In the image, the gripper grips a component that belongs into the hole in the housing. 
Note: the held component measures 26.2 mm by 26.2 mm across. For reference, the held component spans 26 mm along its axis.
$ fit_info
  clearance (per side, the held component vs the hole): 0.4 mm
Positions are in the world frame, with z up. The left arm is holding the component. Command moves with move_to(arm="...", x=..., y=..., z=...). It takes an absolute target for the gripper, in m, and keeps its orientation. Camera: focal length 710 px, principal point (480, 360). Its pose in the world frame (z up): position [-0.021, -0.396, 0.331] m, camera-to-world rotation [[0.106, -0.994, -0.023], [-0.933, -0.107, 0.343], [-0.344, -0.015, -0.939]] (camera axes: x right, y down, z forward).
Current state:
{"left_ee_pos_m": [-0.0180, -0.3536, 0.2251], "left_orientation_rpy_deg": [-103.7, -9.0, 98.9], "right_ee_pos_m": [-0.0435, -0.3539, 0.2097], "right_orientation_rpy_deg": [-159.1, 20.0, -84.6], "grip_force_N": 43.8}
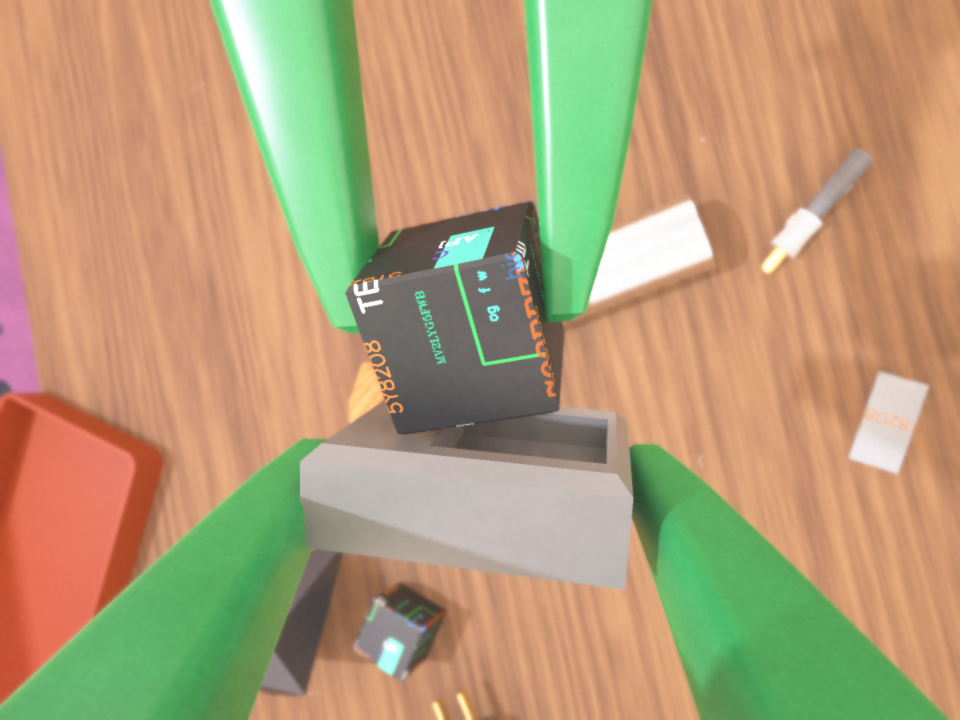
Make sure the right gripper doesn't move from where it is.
move_to(arm="right", x=-0.0435, y=-0.3539, z=0.2097)
